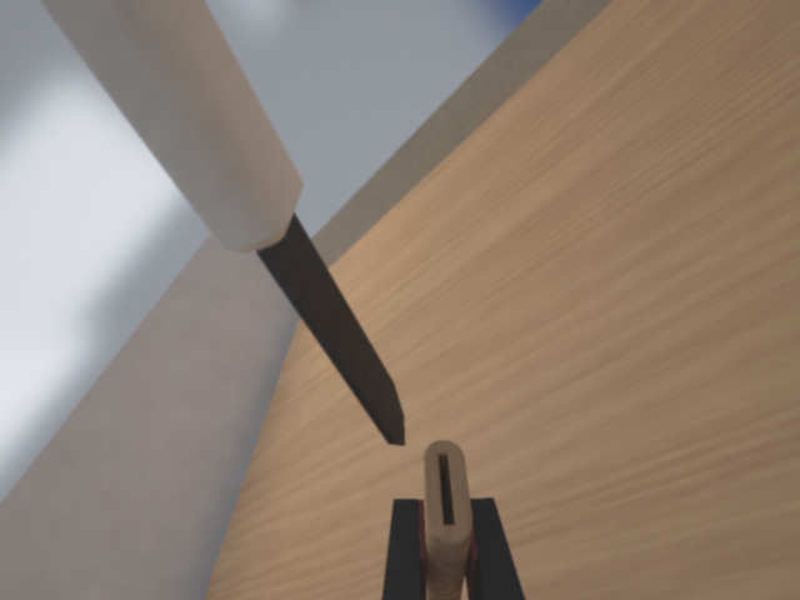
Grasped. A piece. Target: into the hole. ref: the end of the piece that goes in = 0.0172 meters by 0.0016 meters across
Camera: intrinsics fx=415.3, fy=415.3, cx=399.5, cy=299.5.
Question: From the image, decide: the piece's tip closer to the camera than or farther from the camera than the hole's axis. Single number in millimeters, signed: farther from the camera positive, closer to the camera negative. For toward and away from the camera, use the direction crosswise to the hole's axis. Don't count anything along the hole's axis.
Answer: 7.7
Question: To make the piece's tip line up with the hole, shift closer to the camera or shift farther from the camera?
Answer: closer
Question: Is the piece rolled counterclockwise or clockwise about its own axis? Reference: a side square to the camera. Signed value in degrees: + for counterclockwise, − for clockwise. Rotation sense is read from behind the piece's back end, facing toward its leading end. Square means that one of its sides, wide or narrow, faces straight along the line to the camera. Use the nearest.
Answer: -25
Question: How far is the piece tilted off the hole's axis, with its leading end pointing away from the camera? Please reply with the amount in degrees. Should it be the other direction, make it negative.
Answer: 2
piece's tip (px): [403, 430]
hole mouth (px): [446, 486]
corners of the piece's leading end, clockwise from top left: [401, 416], [404, 415], [405, 445], [402, 446]
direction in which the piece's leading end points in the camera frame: [0.35, 0.74, 0.58]
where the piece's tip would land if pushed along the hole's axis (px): [404, 456]
